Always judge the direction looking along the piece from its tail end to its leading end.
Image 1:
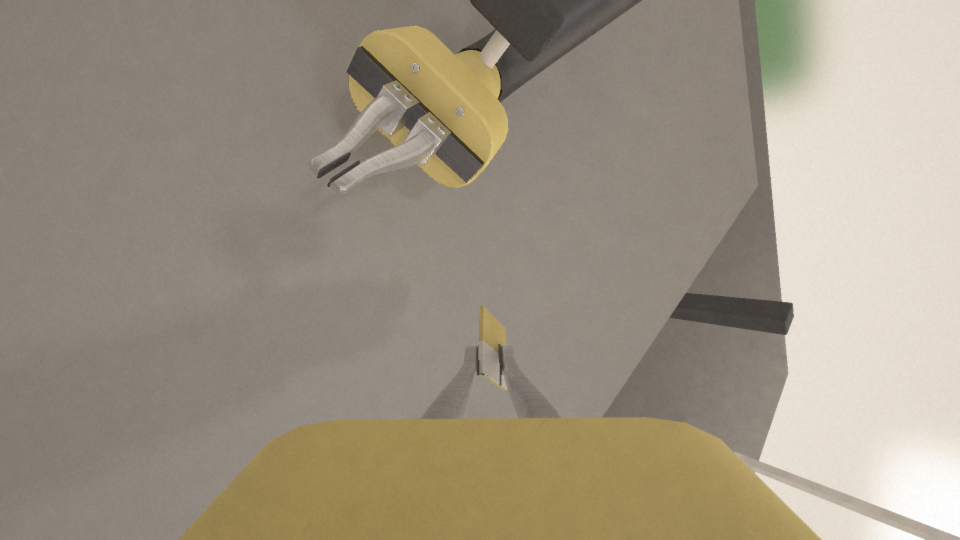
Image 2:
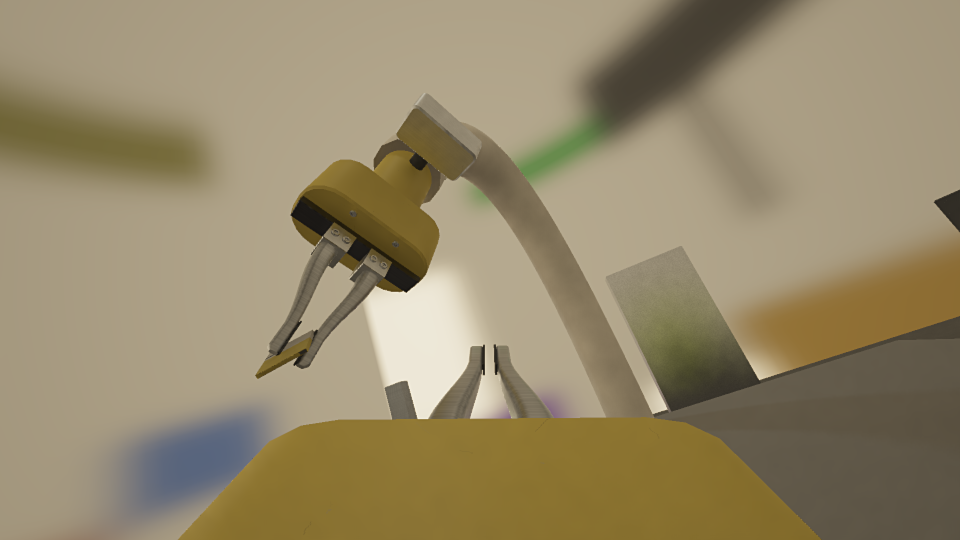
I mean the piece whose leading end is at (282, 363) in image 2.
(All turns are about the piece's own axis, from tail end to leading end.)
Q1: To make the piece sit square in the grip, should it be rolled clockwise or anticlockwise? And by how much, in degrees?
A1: Clockwise, 27°
